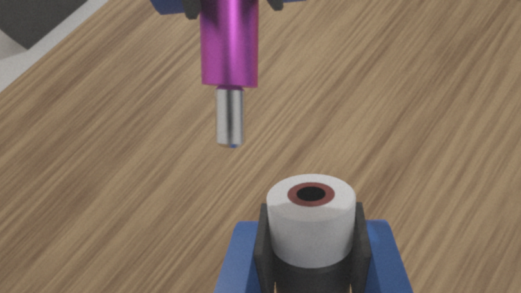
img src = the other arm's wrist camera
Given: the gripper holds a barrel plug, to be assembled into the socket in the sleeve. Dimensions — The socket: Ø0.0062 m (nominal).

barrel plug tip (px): (230, 146)
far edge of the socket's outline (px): (309, 186)
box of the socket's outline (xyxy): [296, 186, 325, 201]
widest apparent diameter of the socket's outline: 29 px
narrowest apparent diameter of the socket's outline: 15 px
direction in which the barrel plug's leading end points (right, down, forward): [-0.05, 0.97, 0.24]
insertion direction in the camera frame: [0.02, 0.87, 0.49]
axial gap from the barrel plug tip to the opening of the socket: 11.5 mm
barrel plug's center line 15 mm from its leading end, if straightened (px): (217, 62)
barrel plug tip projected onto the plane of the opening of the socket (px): (238, 198)
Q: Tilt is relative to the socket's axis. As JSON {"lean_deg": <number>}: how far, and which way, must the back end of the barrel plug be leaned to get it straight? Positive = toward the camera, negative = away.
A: {"lean_deg": 15}
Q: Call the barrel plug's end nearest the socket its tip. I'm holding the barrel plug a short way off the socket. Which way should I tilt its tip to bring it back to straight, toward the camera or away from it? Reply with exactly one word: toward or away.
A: away
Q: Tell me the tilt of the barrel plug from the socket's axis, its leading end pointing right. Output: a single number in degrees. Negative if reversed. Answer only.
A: -6
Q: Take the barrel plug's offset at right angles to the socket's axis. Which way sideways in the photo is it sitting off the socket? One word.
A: left
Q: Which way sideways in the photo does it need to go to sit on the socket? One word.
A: right
